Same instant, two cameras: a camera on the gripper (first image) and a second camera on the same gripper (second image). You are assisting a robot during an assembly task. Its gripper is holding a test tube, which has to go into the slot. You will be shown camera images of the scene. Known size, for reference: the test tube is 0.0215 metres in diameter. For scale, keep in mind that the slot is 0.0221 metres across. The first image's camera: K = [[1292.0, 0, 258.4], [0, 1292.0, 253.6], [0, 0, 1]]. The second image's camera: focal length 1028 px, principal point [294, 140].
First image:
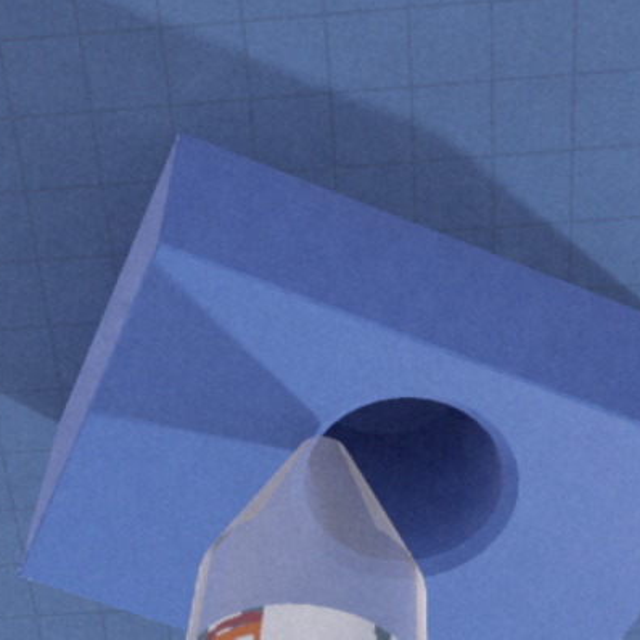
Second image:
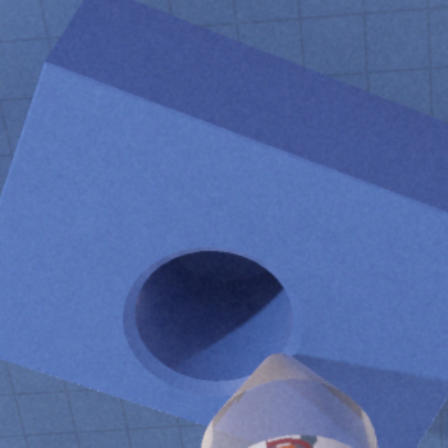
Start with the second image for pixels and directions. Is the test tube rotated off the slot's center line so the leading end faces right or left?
Left
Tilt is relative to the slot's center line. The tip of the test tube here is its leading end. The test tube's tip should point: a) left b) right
b
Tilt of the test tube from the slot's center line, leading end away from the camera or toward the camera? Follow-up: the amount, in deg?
Away, 7°
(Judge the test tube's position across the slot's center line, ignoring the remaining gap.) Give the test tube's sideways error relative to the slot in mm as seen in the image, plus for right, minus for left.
+9.7 mm
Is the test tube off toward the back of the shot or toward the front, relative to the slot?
Toward the back
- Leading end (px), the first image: [322, 456]
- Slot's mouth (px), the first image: [404, 489]
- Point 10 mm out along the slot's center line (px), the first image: [413, 548]
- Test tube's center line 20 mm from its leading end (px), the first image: [310, 599]
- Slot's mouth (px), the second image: [213, 324]
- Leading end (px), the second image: [279, 370]
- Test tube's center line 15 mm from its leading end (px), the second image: [286, 434]
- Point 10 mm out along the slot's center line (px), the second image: [206, 370]
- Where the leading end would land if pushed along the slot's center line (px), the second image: [280, 359]
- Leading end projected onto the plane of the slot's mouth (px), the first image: [321, 443]
